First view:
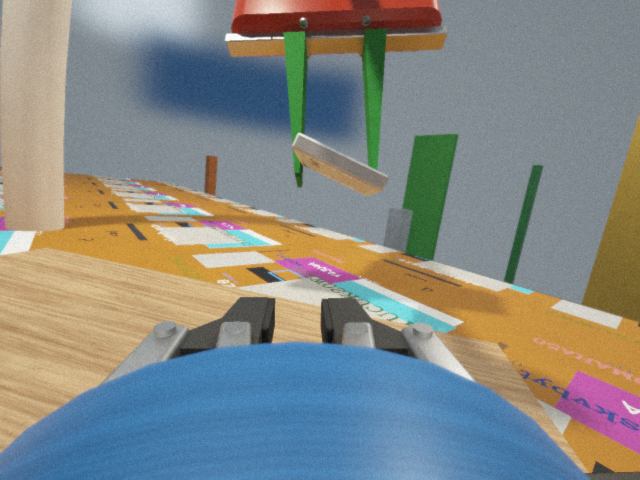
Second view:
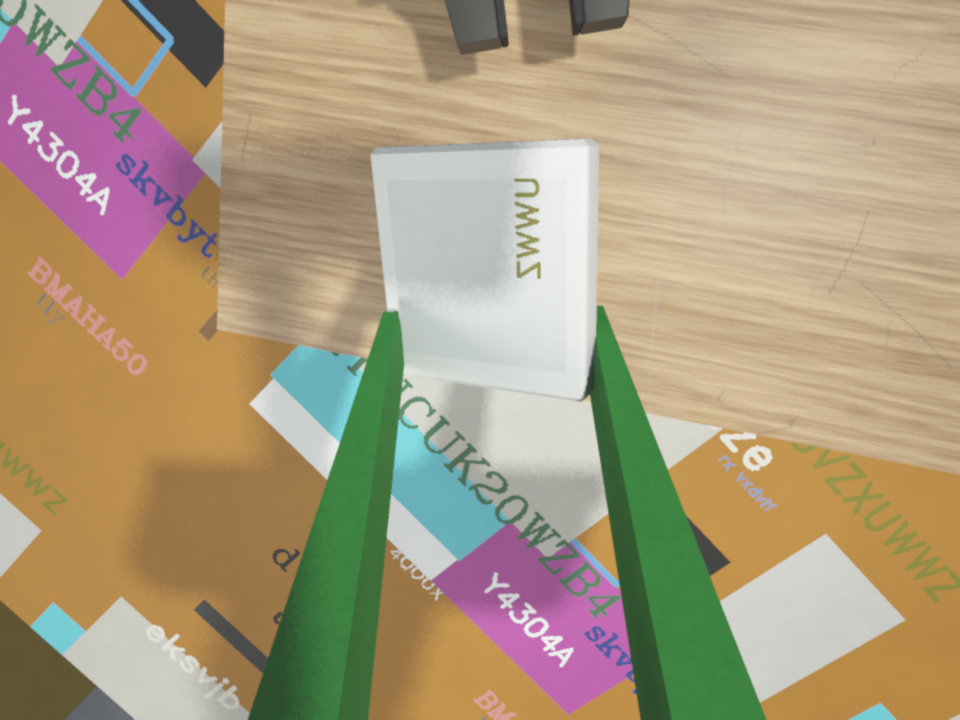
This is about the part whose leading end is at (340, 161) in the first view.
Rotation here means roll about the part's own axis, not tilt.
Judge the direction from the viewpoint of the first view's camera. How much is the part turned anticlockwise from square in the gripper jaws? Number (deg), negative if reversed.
-26

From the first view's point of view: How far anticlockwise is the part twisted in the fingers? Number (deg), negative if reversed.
-26

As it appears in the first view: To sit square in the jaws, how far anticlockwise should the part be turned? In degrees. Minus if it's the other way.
26
